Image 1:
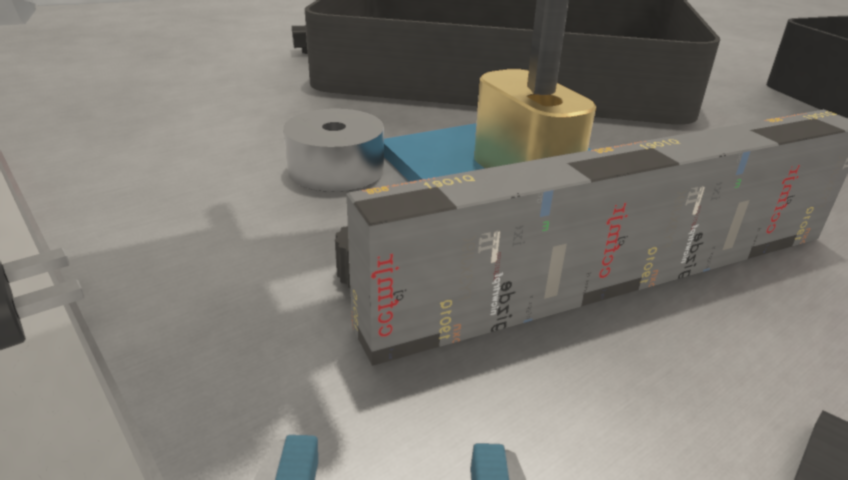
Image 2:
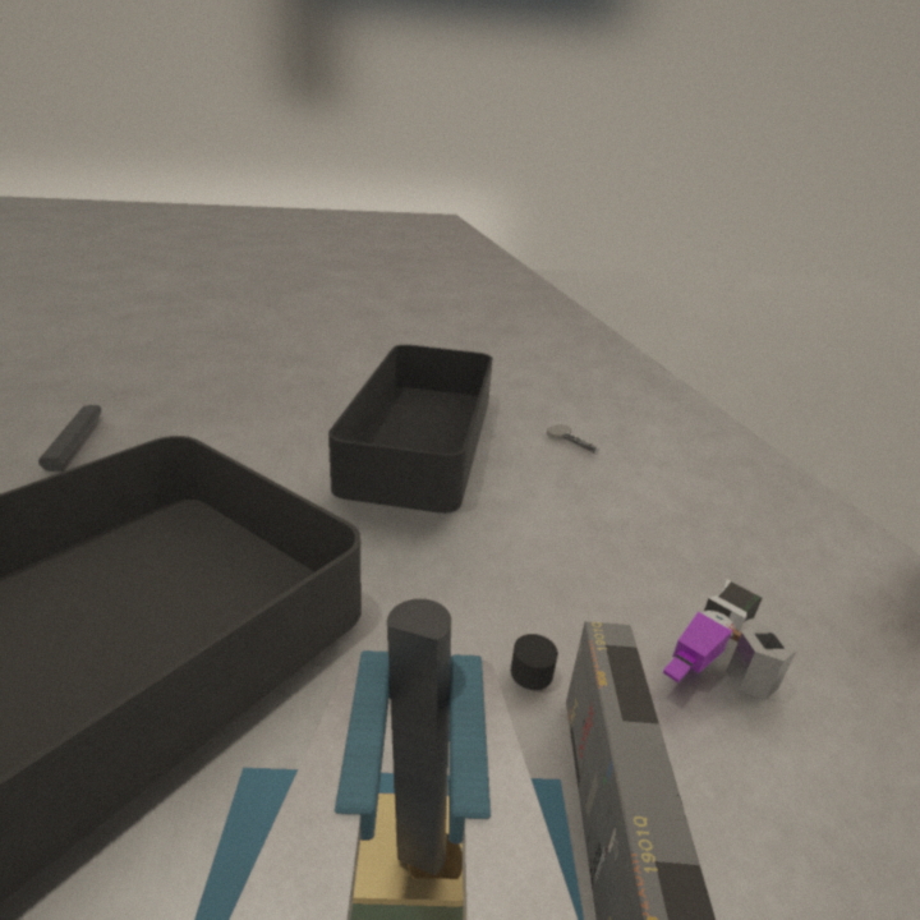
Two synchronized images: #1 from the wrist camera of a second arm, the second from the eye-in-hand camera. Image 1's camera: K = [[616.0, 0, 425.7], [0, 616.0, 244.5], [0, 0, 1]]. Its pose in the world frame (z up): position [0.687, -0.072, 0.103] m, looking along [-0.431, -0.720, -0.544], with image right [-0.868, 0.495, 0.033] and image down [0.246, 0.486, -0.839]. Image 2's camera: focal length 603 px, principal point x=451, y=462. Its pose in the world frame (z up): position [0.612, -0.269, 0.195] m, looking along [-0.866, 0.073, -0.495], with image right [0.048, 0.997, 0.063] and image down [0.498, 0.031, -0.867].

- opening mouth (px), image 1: x=544, y=99
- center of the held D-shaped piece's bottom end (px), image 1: x=539, y=90
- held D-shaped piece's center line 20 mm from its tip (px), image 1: x=545, y=39
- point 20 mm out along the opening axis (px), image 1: x=551, y=49
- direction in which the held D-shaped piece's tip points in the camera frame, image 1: [-0.03, 0.87, 0.50]
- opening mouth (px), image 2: x=436, y=859
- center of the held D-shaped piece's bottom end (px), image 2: x=421, y=853
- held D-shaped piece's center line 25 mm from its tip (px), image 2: x=420, y=796
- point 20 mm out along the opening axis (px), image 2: x=439, y=817
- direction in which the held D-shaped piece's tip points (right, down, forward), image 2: [-0.02, 0.88, 0.48]
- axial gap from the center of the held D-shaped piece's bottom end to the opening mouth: 0.26 cm
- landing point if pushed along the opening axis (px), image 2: x=421, y=858
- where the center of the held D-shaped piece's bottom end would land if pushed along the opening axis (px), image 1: x=538, y=96
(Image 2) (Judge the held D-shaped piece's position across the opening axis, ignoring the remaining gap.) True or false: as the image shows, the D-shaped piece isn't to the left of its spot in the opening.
False
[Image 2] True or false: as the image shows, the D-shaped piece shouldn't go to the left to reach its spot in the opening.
True
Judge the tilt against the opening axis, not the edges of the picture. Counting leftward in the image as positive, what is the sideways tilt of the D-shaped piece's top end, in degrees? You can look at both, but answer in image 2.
2.6°
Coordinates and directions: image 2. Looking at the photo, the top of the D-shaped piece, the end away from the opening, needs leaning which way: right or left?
right
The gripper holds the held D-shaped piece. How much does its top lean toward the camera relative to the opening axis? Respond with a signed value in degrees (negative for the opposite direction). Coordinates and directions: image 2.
-1.2
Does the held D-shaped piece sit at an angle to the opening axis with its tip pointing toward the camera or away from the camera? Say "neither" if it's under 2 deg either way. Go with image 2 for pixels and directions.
neither
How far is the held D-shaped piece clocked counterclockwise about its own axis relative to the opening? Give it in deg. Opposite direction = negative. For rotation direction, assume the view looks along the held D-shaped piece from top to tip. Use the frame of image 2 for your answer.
-20.1
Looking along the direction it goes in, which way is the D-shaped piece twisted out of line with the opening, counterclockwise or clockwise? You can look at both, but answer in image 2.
It's twisted 20.1° clockwise out of line.
